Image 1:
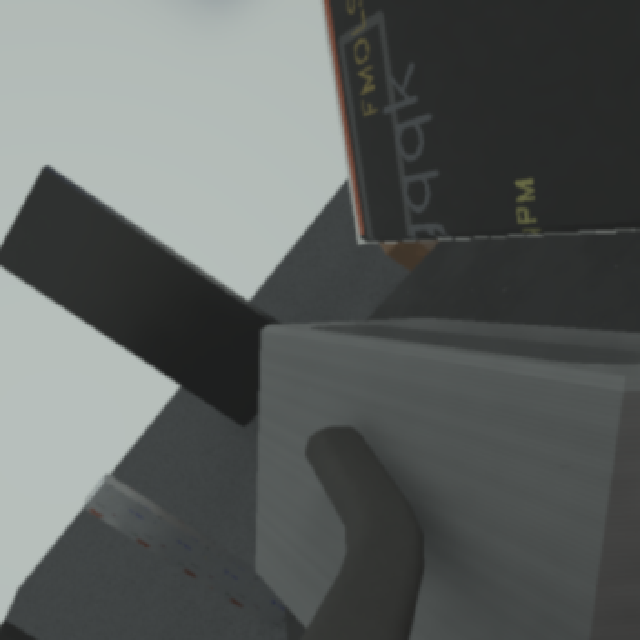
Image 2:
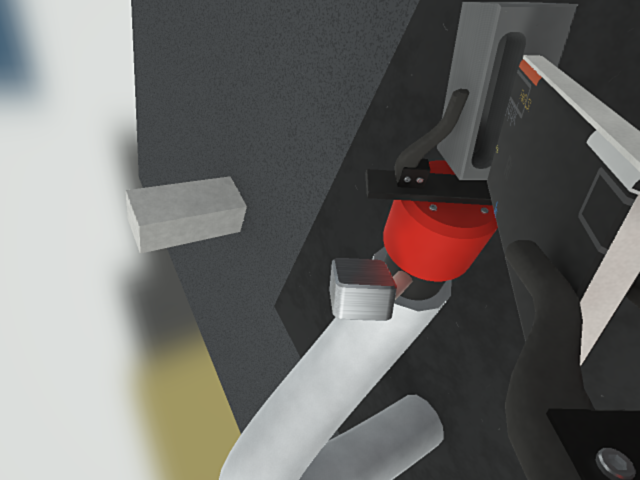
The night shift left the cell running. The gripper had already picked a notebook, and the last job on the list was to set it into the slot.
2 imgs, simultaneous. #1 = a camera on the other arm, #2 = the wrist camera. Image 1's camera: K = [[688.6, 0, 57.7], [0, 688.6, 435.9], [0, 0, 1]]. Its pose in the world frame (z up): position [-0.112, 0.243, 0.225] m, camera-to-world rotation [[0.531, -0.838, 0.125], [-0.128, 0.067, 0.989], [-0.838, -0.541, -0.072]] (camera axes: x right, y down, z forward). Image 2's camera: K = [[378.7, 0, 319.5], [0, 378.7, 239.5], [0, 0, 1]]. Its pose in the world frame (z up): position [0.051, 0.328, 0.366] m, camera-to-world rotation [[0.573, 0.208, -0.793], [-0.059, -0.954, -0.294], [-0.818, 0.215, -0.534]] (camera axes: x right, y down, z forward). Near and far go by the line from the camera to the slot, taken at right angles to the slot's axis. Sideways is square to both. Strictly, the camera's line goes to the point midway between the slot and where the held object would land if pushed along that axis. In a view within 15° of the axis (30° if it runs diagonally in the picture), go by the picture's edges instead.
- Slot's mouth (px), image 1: (442, 338)
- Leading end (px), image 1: (507, 230)
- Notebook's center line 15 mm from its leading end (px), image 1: (495, 105)
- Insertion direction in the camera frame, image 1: [0.04, 0.98, 0.21]
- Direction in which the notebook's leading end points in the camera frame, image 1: [0.27, 0.93, 0.26]
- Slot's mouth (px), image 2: (496, 106)
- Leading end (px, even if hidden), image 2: (511, 127)
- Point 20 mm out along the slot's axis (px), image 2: (513, 117)
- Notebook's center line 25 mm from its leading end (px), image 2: (521, 146)
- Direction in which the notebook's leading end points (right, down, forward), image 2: [0.25, -0.56, 0.79]
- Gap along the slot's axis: 13.8 mm
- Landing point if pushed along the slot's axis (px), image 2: (500, 119)
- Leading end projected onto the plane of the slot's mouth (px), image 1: (497, 340)
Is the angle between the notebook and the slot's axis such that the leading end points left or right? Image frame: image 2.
Right
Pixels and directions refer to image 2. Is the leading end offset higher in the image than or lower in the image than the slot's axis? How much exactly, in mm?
6.1 mm lower
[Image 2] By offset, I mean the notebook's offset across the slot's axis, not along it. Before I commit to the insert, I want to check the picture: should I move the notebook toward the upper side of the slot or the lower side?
Move it toward the upper side in the picture.
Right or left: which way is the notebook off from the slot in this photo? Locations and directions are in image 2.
It's off to the right.
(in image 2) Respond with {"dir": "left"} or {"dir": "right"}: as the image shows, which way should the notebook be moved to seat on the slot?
{"dir": "left"}
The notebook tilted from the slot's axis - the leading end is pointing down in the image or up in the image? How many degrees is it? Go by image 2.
2° up
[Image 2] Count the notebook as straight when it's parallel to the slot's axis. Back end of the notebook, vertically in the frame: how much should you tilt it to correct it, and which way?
2°, up
